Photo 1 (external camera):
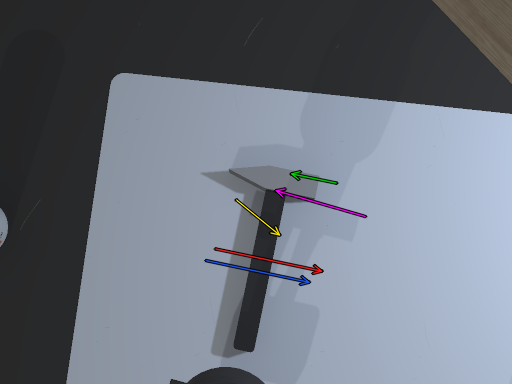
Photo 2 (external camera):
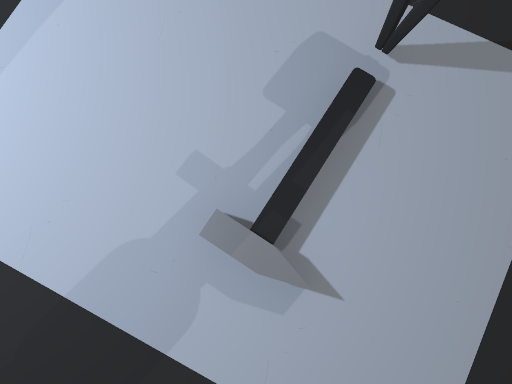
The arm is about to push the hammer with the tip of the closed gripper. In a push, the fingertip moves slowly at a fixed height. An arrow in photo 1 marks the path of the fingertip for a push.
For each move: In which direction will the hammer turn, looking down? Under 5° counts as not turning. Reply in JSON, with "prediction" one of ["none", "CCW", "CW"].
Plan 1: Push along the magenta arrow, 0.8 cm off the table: {"prediction": "none"}
